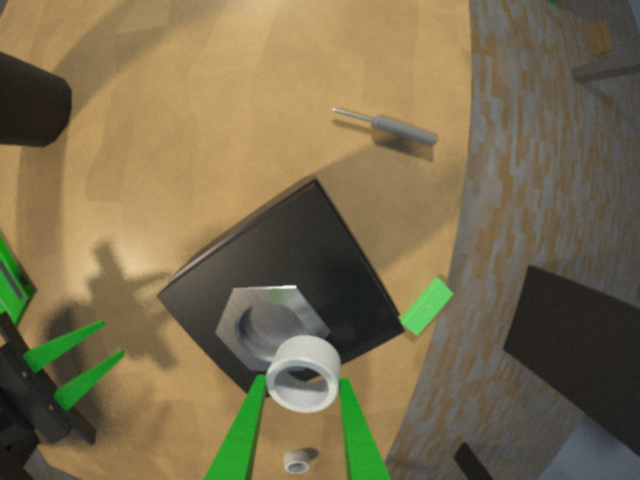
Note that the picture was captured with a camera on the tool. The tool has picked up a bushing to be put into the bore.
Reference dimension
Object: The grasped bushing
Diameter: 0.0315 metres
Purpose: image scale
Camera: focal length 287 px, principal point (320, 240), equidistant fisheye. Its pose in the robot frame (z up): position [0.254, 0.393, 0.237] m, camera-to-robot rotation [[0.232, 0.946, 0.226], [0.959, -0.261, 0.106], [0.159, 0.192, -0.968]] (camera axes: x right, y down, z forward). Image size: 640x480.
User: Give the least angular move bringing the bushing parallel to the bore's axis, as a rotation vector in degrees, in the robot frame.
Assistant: [-5, 8, 2]
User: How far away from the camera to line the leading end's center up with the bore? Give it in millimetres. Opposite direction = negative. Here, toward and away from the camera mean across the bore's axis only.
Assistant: -2.8
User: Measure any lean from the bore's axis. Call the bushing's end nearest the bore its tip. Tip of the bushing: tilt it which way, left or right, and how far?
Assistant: 8.2° to the left
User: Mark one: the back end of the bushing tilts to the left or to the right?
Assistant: left
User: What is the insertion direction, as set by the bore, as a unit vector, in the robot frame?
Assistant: [-0.06, 0.16, -0.99]
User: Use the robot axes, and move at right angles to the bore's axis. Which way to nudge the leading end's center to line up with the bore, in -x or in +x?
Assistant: -x
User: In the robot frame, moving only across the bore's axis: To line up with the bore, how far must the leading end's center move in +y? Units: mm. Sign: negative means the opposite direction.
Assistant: -17.6
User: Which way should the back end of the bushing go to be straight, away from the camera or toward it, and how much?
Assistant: Away from the camera, 5.6 degrees.
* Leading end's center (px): (307, 363)
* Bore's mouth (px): (270, 333)
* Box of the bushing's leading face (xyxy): [275, 335, 340, 388]
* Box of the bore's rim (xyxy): [237, 304, 304, 359]
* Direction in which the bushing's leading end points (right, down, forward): [0.11, -0.17, 0.98]
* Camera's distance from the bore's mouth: 15.3 cm
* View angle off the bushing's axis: 35.4 degrees
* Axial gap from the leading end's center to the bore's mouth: 16.7 mm
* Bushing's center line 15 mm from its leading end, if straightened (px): (307, 385)
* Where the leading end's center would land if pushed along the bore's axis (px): (308, 343)
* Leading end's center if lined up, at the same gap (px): (266, 353)
